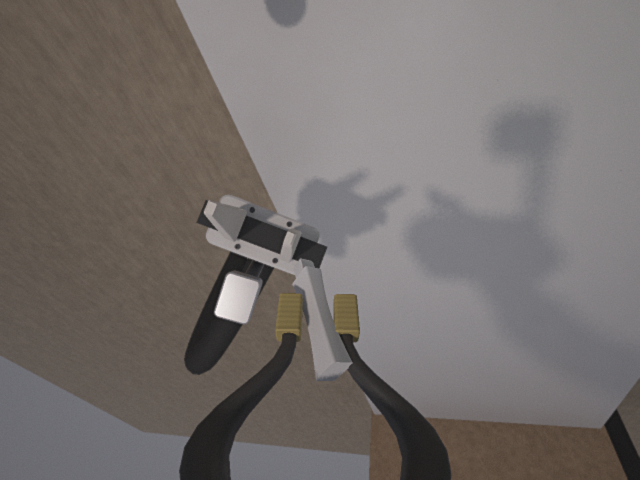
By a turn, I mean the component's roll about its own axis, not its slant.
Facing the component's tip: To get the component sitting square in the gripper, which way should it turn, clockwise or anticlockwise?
Clockwise
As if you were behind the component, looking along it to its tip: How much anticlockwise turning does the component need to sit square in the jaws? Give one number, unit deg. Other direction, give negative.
+30
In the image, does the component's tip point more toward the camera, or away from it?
Away
